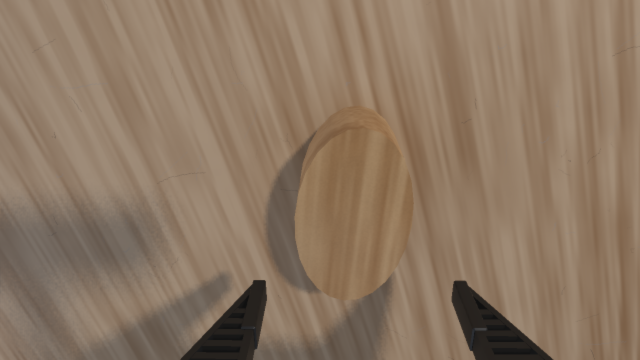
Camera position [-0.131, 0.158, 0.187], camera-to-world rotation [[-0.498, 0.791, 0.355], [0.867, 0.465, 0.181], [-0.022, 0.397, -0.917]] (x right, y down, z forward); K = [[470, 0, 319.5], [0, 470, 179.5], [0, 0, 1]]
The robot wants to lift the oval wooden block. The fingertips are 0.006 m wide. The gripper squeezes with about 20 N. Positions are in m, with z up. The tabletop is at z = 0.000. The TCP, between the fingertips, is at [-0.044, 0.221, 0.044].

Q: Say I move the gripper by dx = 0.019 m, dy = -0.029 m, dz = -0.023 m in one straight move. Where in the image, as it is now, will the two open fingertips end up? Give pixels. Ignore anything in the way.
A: [191, 258] and [354, 259]

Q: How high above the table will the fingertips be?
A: 0.021 m

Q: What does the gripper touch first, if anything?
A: The oval wooden block

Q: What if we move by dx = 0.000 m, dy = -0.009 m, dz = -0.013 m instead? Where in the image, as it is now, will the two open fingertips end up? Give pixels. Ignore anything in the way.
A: [249, 260] and [424, 260]

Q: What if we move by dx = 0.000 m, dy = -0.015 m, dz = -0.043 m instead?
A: [248, 216] and [401, 216]

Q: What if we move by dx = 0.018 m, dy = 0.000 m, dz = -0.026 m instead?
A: [255, 282] and [412, 282]

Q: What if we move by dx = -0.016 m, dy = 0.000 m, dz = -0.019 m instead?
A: [291, 231] and [465, 231]
